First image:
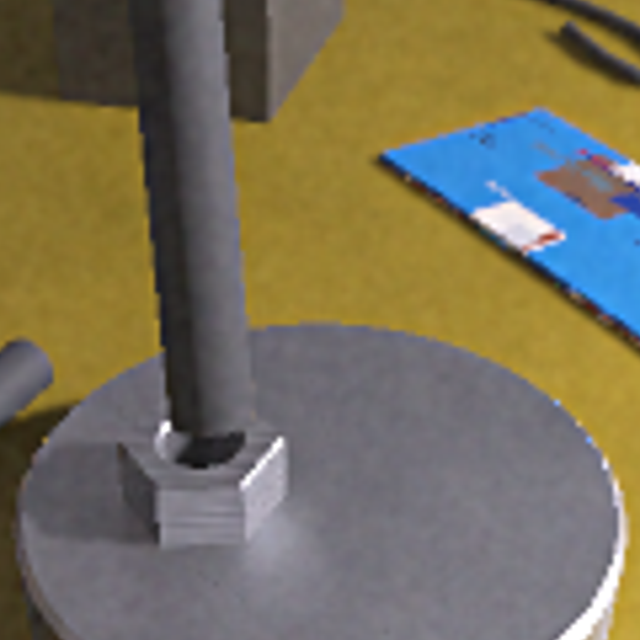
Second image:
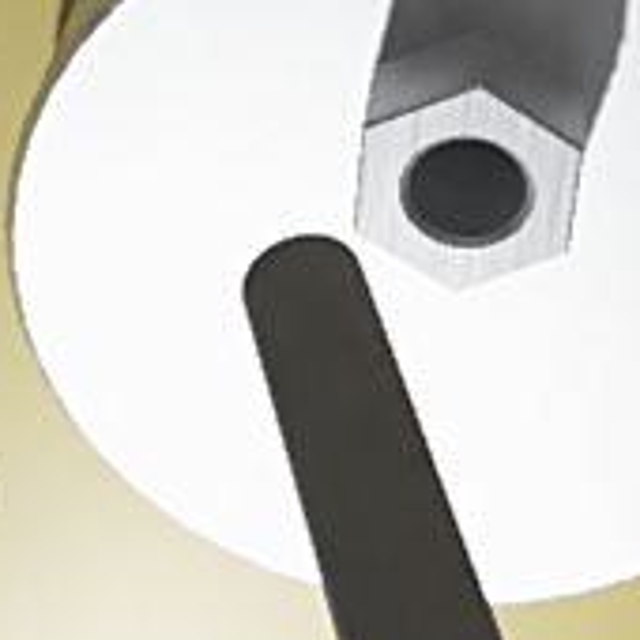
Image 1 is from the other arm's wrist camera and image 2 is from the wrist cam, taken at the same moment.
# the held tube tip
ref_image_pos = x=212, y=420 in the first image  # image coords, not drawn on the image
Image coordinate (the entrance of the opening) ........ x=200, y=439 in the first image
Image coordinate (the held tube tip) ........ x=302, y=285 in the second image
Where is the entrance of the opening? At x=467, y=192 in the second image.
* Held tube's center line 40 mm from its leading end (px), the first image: x=179, y=60
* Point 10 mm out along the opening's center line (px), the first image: x=196, y=373
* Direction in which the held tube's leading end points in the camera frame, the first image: [0.07, 0.91, 0.40]
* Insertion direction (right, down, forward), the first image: [0.02, 0.77, 0.64]
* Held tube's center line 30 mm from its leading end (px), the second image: x=384, y=533
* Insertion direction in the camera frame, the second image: [-0.07, -0.47, 0.88]
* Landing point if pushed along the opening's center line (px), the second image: x=320, y=198
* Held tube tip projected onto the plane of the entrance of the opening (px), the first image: x=216, y=501
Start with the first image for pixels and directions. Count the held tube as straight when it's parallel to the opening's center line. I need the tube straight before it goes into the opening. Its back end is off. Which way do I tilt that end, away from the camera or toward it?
Toward the camera.
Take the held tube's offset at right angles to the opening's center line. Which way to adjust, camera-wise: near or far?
Far.
